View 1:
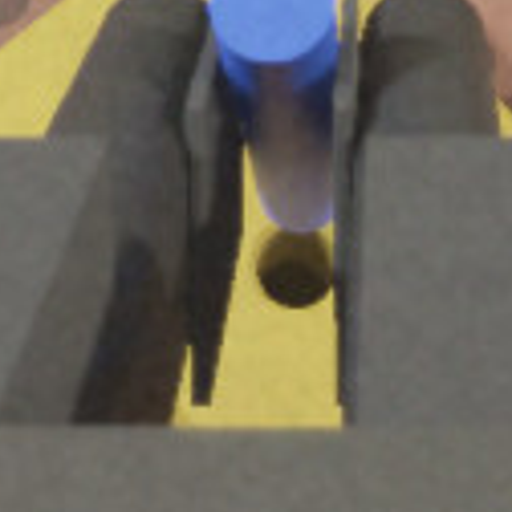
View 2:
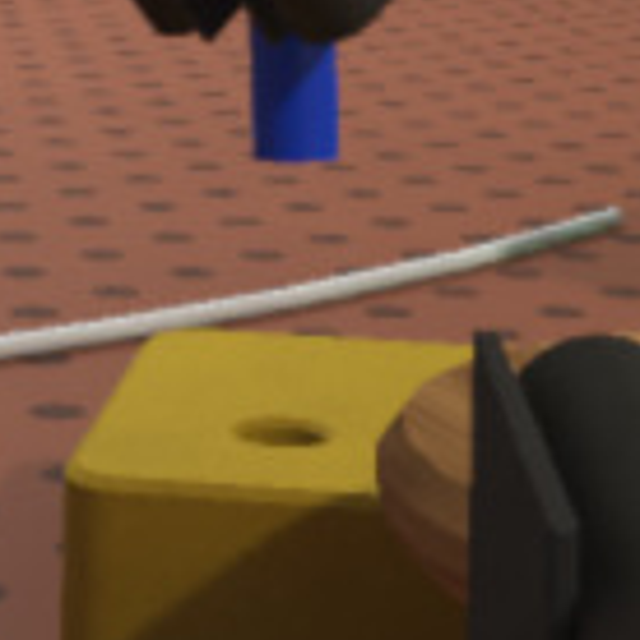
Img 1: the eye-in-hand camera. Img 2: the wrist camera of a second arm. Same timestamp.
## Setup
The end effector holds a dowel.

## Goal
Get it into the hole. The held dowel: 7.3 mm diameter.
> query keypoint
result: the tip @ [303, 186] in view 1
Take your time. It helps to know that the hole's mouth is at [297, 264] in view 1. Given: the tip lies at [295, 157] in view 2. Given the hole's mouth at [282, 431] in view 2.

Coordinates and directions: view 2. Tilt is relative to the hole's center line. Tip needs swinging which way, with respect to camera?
Away from the camera.
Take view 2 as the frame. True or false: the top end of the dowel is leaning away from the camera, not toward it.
True
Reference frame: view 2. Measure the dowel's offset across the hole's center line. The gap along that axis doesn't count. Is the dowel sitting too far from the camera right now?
Yes
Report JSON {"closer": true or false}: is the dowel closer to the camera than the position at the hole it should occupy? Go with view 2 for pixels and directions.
{"closer": false}
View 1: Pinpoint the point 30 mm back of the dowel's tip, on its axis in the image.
[281, 57]
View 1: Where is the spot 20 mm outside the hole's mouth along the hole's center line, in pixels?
[306, 207]
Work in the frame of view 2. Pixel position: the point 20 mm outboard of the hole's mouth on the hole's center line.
[290, 196]
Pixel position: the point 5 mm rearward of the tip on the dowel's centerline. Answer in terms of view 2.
[294, 97]
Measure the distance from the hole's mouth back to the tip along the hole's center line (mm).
23.2 mm
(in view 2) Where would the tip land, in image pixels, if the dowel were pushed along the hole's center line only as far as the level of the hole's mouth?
[287, 429]
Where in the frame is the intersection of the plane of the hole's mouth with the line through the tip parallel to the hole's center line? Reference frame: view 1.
[293, 254]
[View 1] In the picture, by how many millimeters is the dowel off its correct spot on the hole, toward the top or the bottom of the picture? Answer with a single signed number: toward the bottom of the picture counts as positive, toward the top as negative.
-0.9 mm
